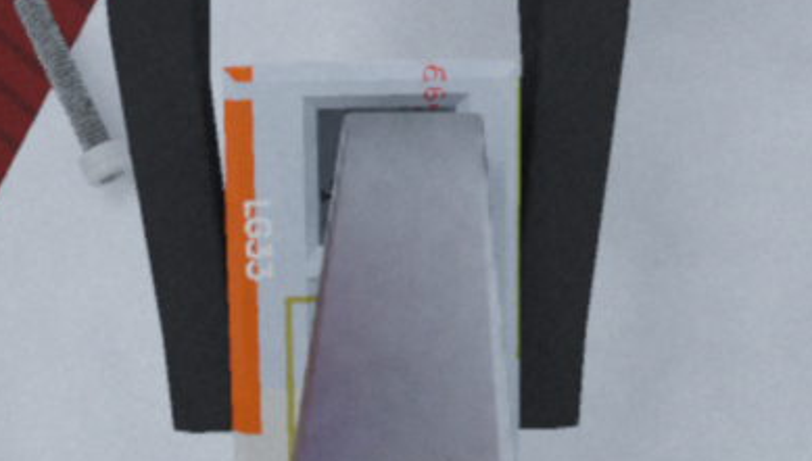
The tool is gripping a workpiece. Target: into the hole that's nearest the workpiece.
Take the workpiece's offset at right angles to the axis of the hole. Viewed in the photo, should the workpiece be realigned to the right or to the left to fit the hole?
Left
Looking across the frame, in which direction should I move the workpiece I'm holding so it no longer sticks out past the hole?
To the left.
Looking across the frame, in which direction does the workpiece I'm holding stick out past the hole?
To the right.
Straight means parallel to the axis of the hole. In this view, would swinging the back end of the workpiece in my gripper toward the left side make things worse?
Yes
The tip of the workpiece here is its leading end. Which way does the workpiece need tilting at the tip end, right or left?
Left
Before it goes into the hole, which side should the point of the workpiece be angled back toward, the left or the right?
It should be angled back toward the left.
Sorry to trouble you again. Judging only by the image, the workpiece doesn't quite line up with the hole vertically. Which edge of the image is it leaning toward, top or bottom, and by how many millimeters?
Top, 1.0 mm
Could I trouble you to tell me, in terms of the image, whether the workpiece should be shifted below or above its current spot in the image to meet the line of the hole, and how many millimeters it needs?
Below, 1.0 mm
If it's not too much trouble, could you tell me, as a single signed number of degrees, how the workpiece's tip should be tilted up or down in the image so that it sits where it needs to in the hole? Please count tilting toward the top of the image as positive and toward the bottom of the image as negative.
-20.7°
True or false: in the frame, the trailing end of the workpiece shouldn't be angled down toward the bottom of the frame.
True
